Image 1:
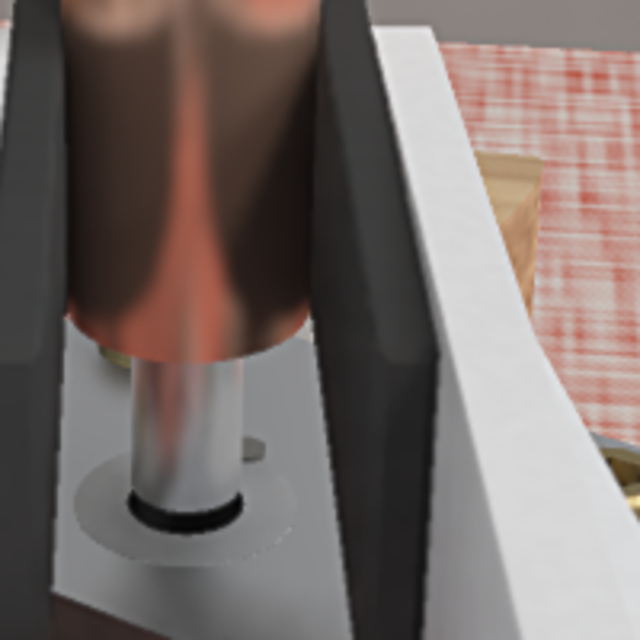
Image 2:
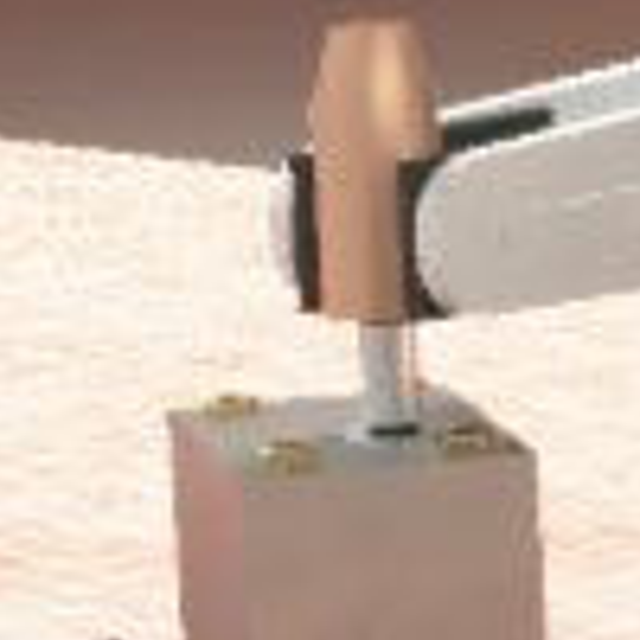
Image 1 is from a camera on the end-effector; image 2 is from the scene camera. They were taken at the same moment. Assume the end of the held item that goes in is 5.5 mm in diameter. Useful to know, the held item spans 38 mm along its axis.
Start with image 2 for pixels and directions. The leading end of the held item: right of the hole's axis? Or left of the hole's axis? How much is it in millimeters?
Left, 0.1 mm

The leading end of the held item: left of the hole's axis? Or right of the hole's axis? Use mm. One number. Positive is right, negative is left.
-0.1

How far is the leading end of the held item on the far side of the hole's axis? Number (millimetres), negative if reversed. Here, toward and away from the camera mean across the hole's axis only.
-0.1
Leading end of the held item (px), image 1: [186, 495]
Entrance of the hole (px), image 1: [185, 503]
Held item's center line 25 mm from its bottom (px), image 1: [190, 34]
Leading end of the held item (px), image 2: [393, 428]
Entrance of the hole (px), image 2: [394, 432]
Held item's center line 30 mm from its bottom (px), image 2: [375, 110]
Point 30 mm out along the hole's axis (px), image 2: [376, 114]
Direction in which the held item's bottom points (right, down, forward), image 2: [0.05, 0.97, 0.23]
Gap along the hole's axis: 0.4 mm
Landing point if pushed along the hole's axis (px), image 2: [393, 432]
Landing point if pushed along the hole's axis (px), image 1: [186, 501]

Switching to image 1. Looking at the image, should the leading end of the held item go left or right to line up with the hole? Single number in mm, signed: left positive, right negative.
0.0
